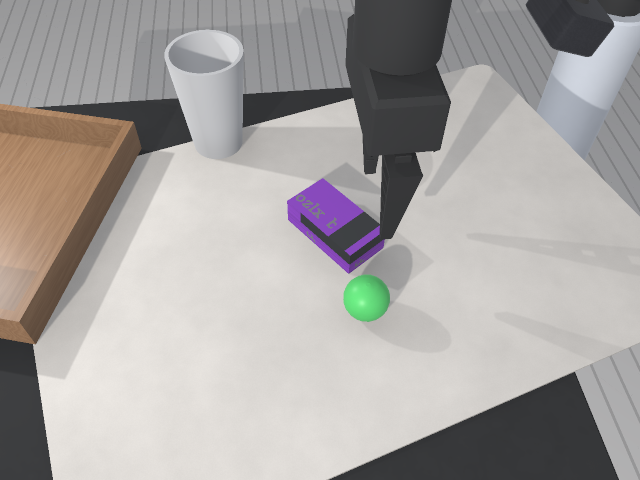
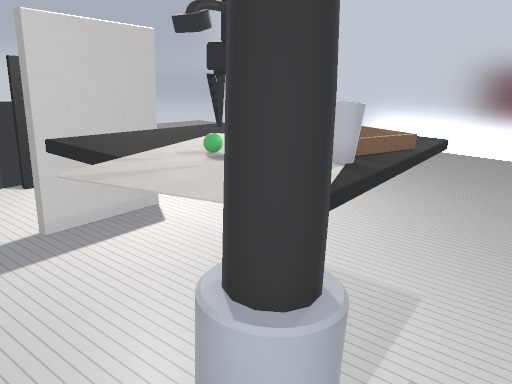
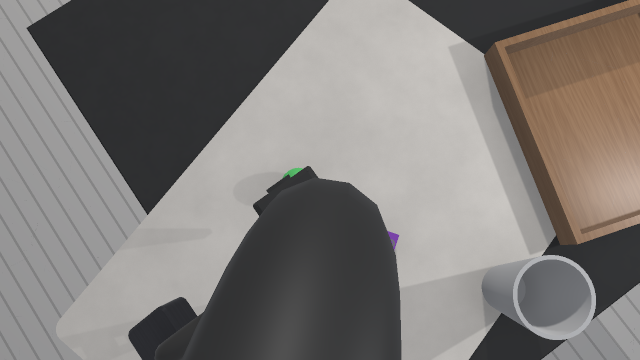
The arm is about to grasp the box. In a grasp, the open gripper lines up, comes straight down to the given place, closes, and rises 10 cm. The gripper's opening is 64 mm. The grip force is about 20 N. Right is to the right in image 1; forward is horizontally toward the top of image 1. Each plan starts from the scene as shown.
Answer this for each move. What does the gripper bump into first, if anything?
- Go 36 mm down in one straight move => Nothing
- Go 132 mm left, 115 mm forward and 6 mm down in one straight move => The cup
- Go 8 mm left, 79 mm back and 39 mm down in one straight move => The ball
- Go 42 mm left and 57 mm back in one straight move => Nothing
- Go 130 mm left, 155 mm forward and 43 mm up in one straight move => The cup
